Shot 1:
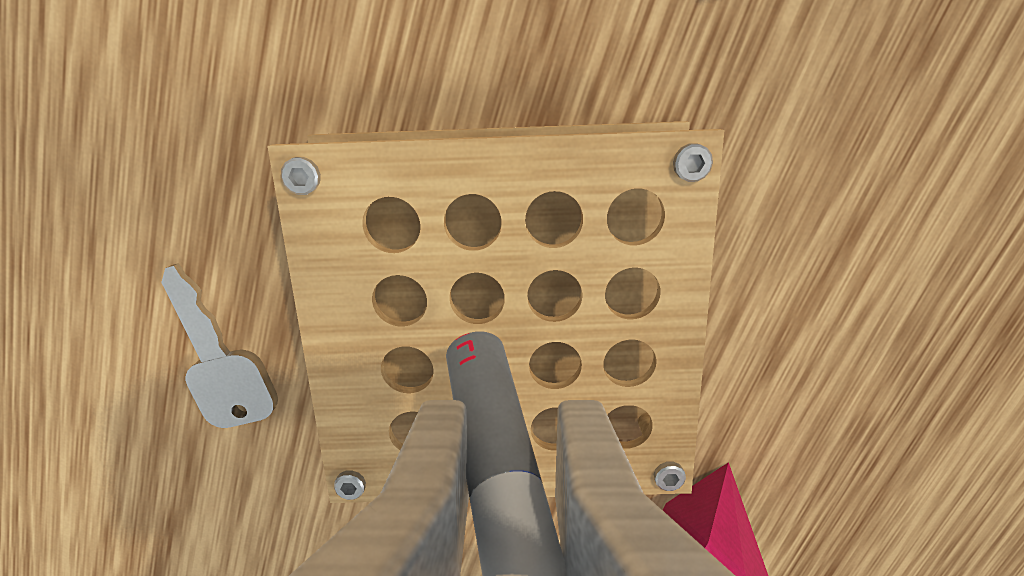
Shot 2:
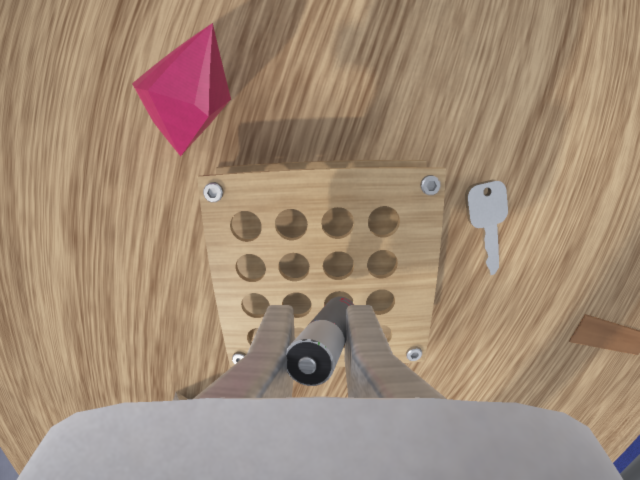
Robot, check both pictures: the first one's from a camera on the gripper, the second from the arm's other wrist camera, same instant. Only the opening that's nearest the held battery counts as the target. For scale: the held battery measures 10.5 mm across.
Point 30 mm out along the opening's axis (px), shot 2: (343, 356)
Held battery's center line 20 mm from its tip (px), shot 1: (495, 442)
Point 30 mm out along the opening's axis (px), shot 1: (465, 370)

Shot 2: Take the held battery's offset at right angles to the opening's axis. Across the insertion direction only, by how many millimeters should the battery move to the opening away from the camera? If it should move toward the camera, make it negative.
+5.1 mm

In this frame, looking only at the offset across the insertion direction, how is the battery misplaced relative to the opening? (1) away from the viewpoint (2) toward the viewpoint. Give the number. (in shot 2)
2
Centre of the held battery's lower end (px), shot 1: (474, 351)
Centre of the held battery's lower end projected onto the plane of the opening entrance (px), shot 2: (338, 292)
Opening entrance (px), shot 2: (338, 304)
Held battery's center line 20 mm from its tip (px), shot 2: (329, 329)
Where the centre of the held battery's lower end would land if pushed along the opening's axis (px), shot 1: (478, 322)
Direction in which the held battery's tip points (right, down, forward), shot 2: [0.21, -0.03, 0.98]

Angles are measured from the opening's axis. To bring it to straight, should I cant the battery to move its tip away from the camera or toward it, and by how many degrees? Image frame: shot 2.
Tip toward the camera, 19°

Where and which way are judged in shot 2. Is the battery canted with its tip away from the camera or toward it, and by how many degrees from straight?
Tip away from the camera, 19°

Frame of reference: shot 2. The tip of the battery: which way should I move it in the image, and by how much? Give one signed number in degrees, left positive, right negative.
10°
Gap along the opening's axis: 0.0134 m
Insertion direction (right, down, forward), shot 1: [0.00, -0.34, 0.94]
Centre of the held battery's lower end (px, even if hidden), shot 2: (340, 312)
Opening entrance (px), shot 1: (477, 298)

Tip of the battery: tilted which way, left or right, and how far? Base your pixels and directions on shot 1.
14° to the left

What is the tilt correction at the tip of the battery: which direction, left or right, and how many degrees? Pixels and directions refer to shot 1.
Right, 14°
